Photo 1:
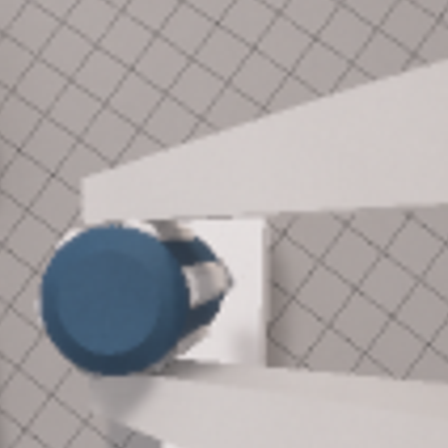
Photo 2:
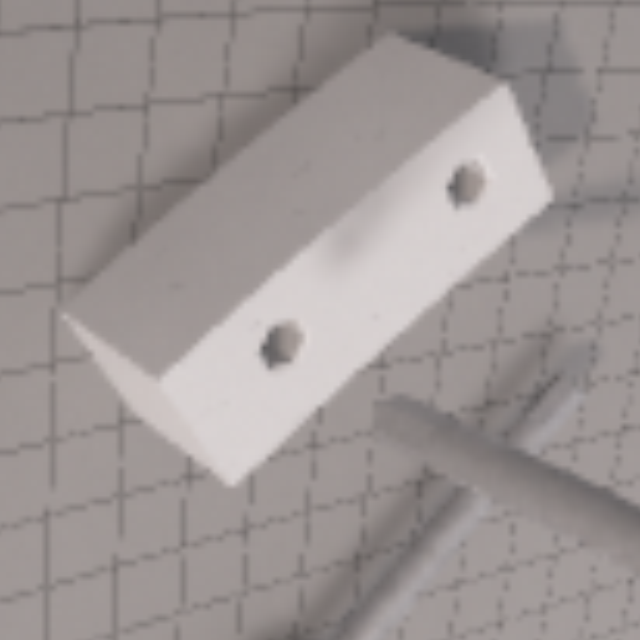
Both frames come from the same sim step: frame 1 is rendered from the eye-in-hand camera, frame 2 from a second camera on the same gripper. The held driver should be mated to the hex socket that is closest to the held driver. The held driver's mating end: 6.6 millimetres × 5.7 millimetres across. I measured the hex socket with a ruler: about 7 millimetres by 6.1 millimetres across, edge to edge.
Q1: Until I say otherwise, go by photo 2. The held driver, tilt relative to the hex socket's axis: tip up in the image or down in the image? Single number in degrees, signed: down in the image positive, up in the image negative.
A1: 5
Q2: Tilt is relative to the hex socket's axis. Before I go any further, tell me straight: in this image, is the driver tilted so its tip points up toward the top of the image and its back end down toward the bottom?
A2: No
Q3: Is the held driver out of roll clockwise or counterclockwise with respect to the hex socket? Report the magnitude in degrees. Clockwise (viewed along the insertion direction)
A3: Unclear from this view: somewhere between 20° clockwise and 15° counterclockwise. A closer look or another angle would help.
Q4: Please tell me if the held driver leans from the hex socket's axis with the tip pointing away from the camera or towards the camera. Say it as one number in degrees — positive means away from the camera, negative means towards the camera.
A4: -2
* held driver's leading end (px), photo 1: (214, 272)
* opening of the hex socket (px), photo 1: (219, 283)
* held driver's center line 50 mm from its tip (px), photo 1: (183, 280)
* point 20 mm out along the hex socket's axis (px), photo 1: (210, 277)
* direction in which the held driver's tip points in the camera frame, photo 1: [0.27, -0.09, 0.96]
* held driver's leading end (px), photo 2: (389, 417)
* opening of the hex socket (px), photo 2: (285, 345)
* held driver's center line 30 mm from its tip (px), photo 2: (572, 507)
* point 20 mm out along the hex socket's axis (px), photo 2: (377, 404)
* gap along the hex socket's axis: 24.5 mm
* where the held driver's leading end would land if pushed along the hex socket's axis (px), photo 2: (275, 343)
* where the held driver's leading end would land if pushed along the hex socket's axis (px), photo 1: (225, 279)
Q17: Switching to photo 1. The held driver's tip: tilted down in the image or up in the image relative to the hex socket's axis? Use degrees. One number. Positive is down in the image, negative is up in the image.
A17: -6
